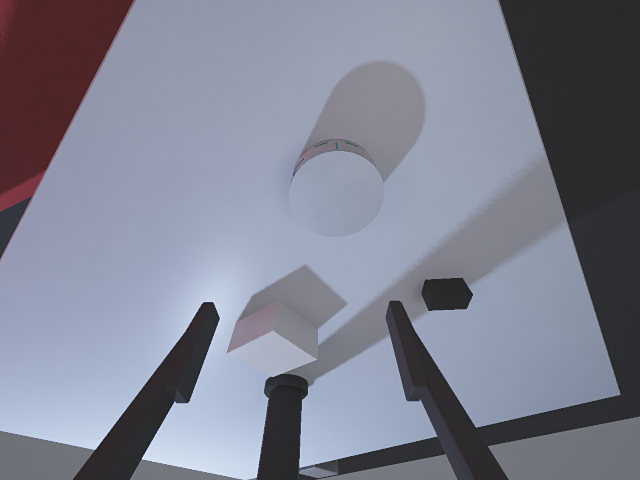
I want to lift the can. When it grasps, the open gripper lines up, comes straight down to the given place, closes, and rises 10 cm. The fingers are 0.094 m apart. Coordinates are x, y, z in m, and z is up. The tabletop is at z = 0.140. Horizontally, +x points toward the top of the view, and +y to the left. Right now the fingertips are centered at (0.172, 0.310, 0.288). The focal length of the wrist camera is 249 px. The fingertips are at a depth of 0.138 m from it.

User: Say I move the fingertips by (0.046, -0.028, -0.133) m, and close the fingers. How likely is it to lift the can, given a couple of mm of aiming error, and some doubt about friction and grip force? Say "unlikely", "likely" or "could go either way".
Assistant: unlikely

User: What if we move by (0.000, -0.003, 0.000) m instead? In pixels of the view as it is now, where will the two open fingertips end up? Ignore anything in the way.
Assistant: (222, 310) and (391, 309)

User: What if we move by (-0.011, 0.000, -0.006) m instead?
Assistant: (225, 313) and (381, 311)
